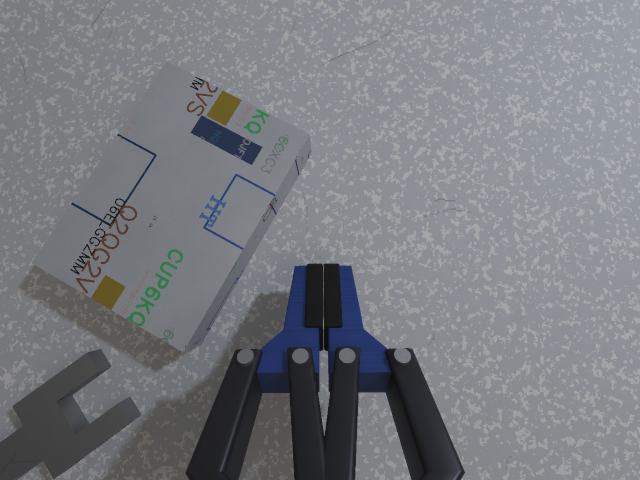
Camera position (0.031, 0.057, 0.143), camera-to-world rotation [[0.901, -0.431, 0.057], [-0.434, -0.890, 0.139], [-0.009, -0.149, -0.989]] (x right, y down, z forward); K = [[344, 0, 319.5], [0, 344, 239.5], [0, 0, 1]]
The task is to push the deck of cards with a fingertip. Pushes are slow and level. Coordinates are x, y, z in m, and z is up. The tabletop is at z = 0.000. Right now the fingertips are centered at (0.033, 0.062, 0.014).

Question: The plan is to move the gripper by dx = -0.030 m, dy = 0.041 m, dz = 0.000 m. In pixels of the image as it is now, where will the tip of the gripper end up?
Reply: (205, 213)

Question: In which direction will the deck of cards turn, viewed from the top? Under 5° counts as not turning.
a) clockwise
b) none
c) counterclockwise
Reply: b
